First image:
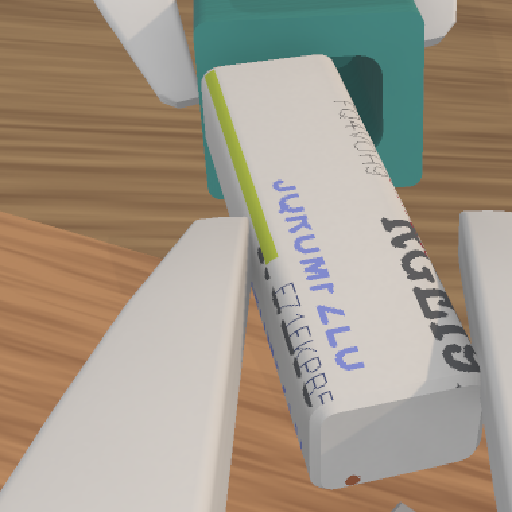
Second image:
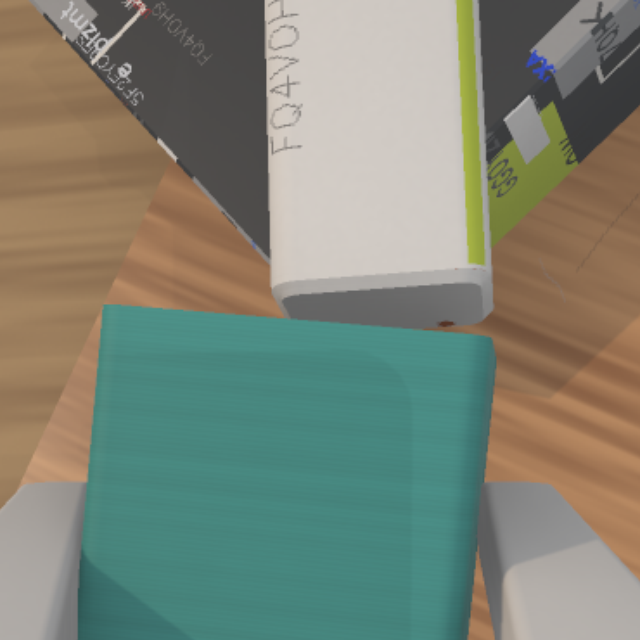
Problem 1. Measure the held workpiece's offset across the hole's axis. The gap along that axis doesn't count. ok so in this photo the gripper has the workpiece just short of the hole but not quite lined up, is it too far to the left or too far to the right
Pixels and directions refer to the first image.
too far to the left
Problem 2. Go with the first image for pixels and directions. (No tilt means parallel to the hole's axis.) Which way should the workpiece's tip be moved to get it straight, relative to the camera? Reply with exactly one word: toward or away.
away
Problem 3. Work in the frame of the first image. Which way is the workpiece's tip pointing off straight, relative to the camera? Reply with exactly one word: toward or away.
toward
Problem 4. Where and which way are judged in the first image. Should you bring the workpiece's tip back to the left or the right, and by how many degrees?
The right, 7°
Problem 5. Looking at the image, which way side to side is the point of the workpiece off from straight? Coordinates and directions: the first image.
Left
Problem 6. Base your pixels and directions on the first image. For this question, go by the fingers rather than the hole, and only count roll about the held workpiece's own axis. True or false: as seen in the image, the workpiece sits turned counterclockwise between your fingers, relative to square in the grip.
False
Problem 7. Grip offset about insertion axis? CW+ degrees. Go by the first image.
+3°
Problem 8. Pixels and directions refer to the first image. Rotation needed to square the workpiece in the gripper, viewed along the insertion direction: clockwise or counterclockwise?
Counterclockwise
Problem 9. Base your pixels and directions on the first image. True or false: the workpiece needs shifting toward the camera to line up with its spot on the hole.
False
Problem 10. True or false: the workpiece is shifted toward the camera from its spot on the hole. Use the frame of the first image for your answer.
True
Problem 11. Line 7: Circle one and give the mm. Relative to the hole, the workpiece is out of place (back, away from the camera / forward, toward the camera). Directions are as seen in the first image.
Forward, toward the camera, 3.5 mm
